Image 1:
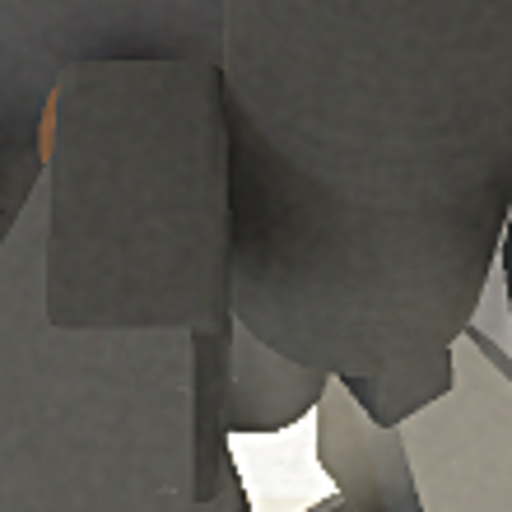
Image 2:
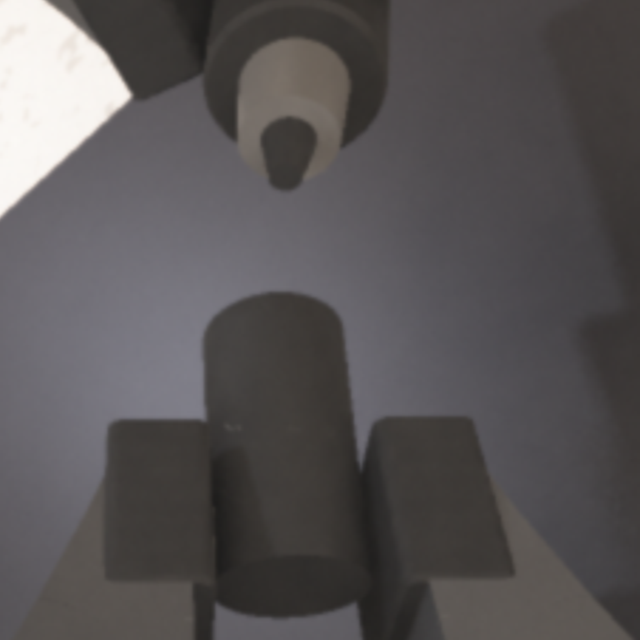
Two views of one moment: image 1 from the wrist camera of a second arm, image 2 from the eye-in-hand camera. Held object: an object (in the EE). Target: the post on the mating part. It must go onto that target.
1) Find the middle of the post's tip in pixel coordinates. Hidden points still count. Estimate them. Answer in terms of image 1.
(335, 345)
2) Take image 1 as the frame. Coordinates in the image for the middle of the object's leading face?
(230, 228)
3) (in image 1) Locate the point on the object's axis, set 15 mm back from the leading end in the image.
(243, 304)
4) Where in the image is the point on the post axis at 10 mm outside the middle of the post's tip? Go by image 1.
(324, 402)
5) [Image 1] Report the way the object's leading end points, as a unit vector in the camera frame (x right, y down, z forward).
[-0.11, -0.46, -0.88]
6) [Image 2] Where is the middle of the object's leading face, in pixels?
(272, 337)
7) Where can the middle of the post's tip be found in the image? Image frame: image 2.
(285, 177)
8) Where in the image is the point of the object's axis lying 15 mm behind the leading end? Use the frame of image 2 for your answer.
(281, 455)
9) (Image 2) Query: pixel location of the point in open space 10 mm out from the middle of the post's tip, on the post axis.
(278, 256)
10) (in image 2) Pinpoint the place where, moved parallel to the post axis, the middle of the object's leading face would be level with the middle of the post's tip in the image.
(276, 295)
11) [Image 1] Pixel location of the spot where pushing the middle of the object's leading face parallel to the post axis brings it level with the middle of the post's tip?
(232, 189)
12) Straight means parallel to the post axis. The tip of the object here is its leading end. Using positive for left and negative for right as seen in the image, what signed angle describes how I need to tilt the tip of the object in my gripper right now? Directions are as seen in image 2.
-7°
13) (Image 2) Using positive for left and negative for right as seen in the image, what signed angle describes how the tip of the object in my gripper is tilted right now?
7°
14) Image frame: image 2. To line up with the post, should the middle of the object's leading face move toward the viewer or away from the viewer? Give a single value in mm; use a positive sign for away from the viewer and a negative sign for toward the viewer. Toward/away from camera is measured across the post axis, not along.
-16.5
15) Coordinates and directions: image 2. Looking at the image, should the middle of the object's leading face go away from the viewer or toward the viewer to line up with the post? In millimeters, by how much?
Toward, 16.5 mm
